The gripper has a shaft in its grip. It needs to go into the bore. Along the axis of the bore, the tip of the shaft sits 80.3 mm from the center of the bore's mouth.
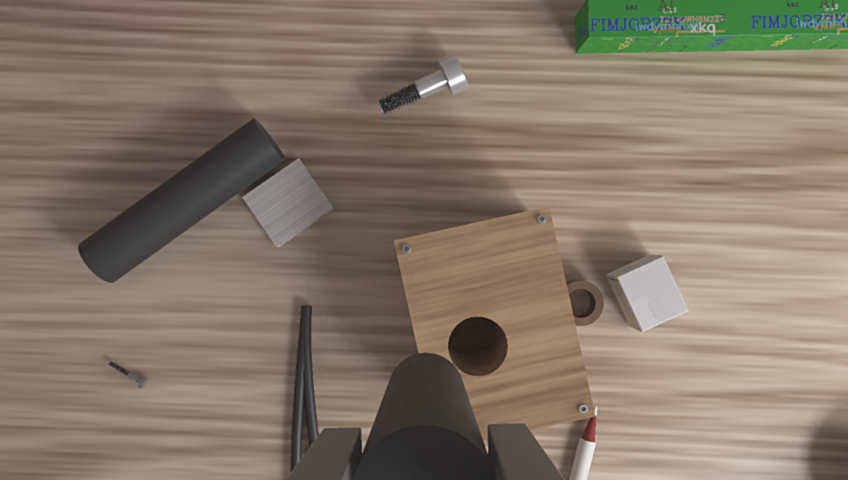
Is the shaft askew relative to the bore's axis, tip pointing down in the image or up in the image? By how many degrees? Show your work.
Tip at [426, 391]
50 mm back along its center line: [425, 418]
If it were straight, that would be at [425, 427]
The difference has a component of 9.1 px up in the image
At about 3.13 px/mm, that's 9.1 / 3.13 = 2.9 mm
Its rear end leans asin(2.9 / 50) = 3° that way, so its tip points down in the image
Answer: down, 3°
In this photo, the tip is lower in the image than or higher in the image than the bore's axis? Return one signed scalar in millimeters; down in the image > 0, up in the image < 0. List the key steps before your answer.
Tip at [426, 391], bore at [477, 346]
Gap along the axis ≈ 80.3 mm
Pushed straight in, it lands at [426, 355]
Its miss has a component of 8.9 px down in the image
Scale that way ≈ 1.92 px/mm
Offset = 8.9 / 1.92 = 4.6 mm
Answer: 4.6
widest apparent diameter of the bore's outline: 60 px
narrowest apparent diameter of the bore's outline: 59 px
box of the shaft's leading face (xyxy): [388, 352, 464, 429]
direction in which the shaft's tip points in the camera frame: [0.01, 0.06, 1.00]
